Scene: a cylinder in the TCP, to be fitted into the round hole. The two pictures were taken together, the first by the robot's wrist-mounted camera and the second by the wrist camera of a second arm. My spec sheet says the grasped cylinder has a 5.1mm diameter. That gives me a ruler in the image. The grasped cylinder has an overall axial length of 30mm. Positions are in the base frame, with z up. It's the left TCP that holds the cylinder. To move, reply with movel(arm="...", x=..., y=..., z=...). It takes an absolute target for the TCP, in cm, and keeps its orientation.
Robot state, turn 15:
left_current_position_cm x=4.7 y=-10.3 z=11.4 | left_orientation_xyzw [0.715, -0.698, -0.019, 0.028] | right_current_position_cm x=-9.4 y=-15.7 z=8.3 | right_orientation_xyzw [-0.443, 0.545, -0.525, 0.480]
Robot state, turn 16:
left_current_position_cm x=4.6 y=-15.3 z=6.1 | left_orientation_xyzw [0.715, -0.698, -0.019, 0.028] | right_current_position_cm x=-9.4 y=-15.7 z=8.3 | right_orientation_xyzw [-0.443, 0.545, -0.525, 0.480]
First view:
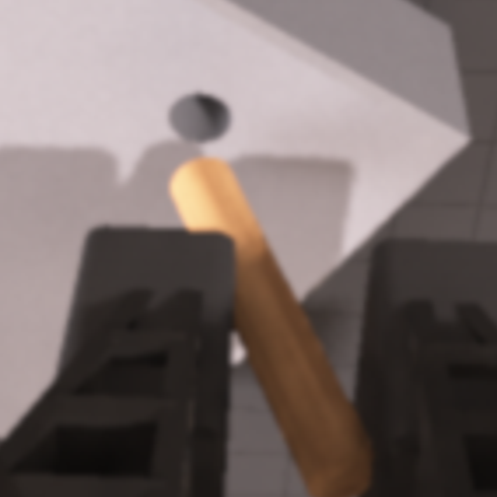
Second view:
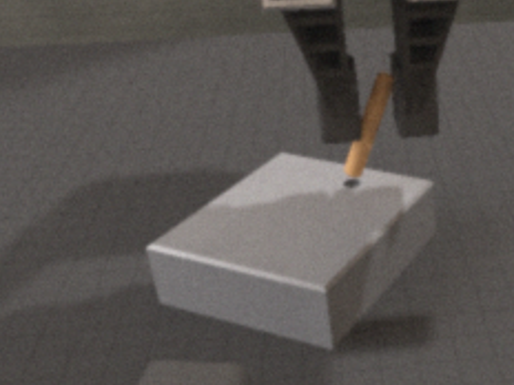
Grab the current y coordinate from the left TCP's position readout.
-15.3
